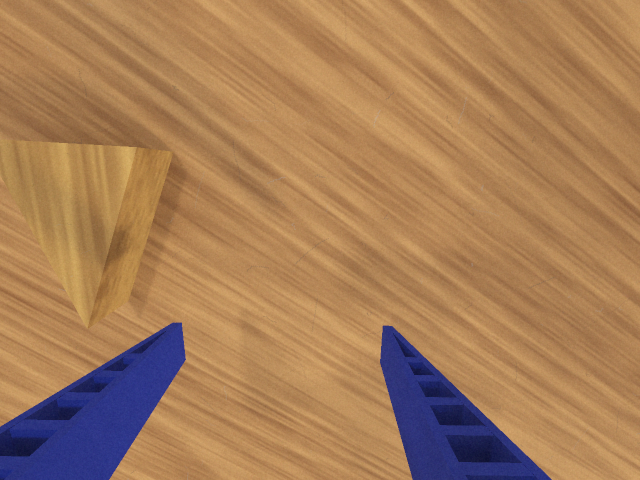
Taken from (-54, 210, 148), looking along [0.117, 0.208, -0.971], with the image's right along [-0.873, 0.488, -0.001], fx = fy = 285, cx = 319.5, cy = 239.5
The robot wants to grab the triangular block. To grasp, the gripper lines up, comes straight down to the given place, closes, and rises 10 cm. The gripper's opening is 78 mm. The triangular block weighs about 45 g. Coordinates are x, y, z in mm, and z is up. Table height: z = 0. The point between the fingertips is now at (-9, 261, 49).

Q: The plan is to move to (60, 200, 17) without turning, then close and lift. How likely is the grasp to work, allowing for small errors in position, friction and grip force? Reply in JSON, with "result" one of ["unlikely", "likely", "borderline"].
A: {"result": "likely"}
